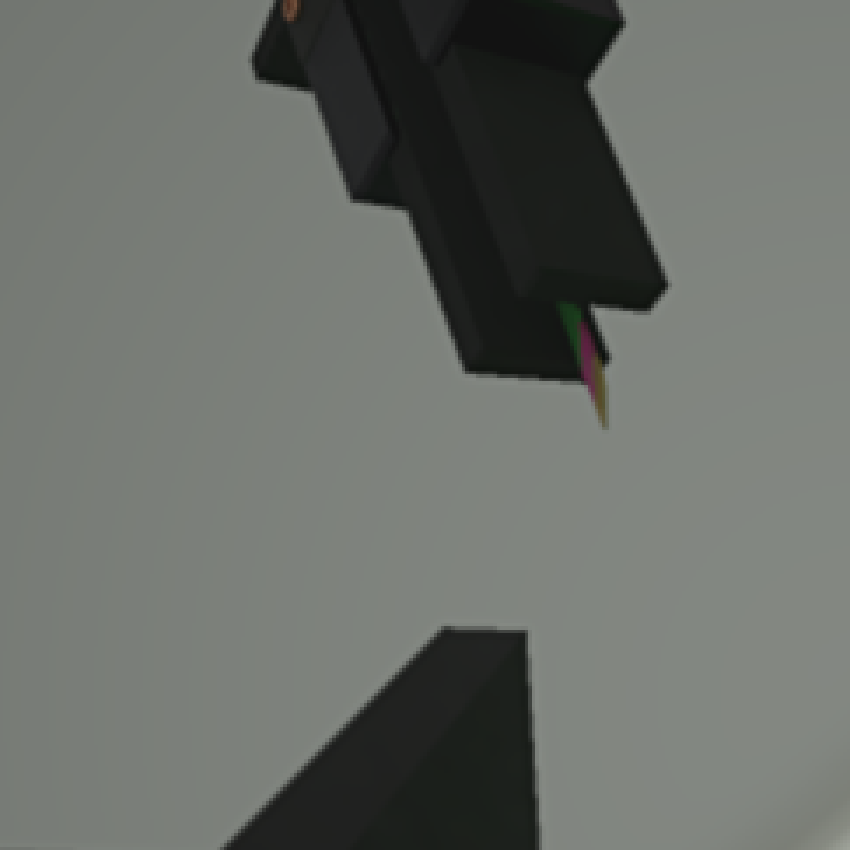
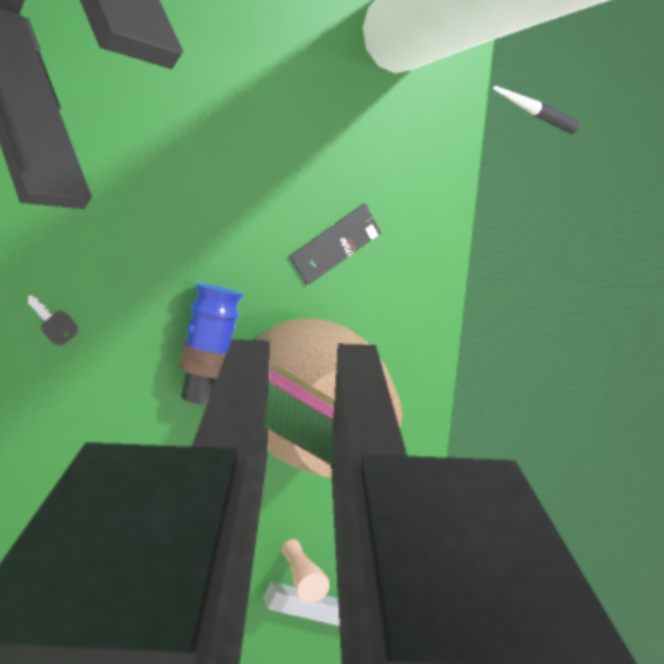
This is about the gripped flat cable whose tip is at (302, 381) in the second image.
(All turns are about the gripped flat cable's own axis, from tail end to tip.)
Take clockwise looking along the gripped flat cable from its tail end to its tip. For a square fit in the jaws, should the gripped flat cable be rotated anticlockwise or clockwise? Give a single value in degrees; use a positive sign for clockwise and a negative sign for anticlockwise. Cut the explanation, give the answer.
-31.1

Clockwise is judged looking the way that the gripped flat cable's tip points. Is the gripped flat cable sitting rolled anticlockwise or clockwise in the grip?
Clockwise

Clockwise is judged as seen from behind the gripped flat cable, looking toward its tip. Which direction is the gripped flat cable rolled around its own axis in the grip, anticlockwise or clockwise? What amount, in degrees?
Clockwise, 31.1°

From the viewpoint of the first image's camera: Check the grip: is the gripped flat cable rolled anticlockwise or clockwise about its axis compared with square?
Anticlockwise
